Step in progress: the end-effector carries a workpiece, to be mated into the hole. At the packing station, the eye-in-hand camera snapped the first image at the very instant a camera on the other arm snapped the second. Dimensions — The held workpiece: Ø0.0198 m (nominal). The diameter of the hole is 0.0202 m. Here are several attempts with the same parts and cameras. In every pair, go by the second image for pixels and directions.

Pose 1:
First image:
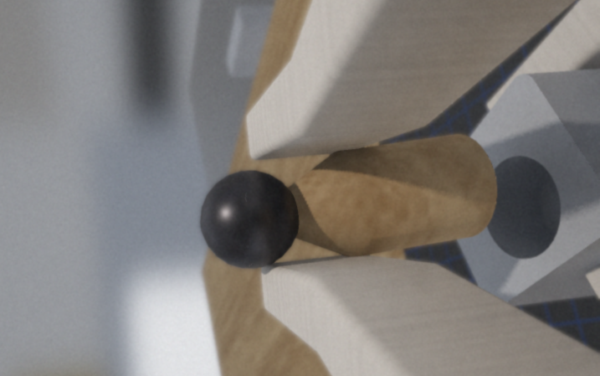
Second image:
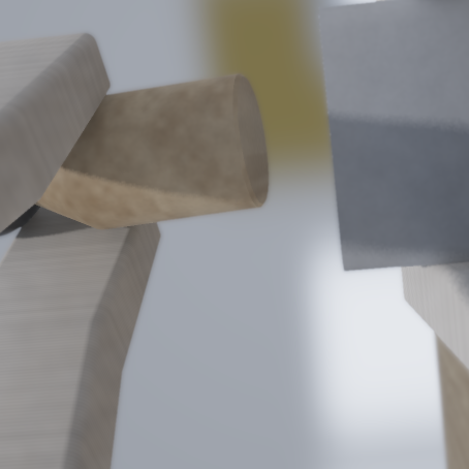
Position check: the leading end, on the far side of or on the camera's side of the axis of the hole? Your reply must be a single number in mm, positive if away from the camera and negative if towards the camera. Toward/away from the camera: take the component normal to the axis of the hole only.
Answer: -3.2
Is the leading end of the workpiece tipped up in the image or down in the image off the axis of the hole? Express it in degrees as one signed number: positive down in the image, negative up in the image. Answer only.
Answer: -3
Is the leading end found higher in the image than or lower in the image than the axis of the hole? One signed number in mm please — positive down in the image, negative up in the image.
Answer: -4.3
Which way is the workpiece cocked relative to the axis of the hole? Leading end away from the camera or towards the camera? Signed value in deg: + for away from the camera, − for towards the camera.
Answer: -1
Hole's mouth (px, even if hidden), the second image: (339, 161)
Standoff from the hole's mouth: 11.9 mm

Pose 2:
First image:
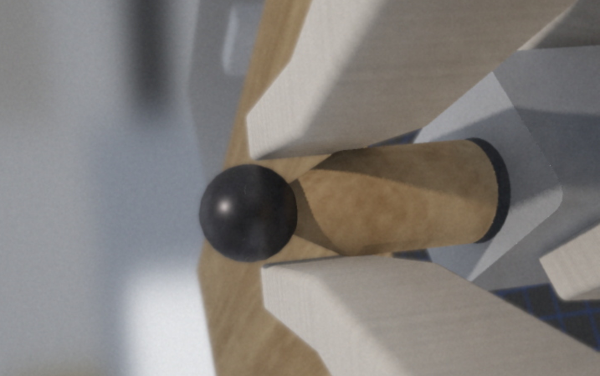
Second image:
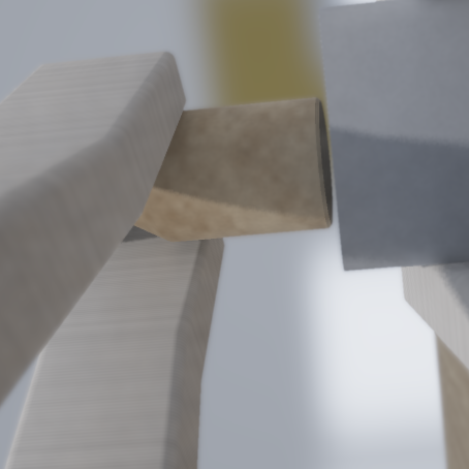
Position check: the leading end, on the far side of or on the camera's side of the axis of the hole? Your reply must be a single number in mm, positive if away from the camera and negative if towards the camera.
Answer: 0.0
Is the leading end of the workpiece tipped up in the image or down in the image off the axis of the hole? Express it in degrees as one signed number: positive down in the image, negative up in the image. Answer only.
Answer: 0
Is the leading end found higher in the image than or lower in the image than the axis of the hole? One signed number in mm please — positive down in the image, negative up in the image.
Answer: 0.0
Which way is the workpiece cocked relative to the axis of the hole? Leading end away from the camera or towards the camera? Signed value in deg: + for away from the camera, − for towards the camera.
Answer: 0
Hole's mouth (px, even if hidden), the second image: (339, 161)
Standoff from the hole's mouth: 1.9 mm

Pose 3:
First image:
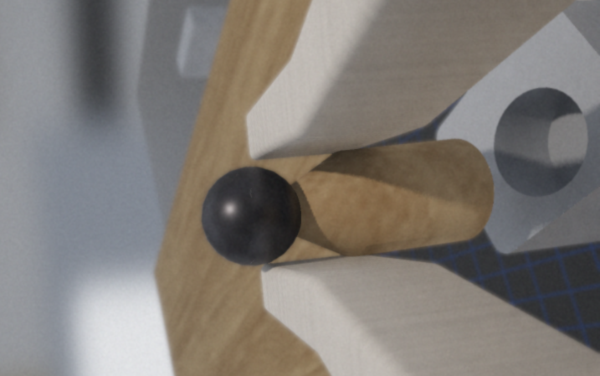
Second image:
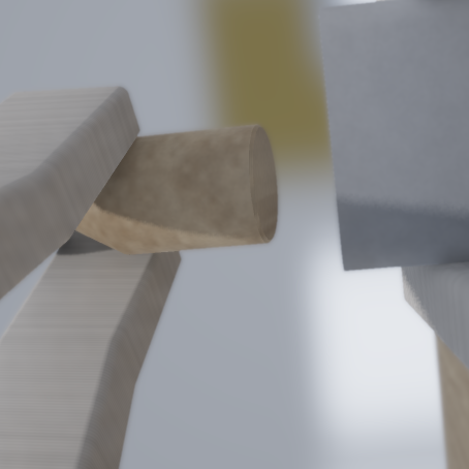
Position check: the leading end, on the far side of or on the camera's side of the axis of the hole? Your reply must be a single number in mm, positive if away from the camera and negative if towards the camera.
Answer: +9.2
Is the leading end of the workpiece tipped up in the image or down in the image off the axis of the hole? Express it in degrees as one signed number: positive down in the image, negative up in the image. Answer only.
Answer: 0
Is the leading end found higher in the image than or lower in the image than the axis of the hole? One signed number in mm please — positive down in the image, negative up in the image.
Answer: +2.4
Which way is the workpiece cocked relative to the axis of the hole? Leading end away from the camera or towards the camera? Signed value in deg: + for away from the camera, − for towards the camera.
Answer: -2
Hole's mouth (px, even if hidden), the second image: (339, 161)
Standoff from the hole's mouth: 12.7 mm

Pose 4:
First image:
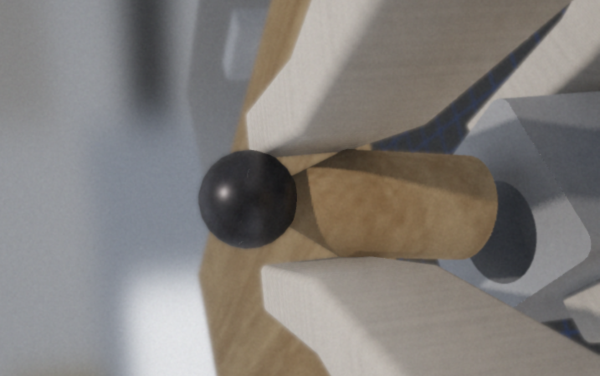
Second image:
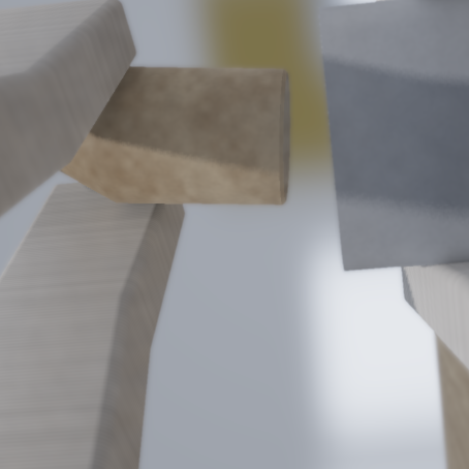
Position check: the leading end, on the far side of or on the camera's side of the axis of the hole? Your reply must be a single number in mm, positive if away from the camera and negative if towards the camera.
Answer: -3.4
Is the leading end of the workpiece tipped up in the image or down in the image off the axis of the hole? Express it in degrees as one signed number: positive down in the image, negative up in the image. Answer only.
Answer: +6
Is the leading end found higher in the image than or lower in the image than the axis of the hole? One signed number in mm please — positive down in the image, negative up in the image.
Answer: -4.2
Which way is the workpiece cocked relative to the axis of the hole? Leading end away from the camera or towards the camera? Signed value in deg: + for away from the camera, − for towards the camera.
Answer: +4
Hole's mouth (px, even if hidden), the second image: (339, 161)
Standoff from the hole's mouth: 7.0 mm
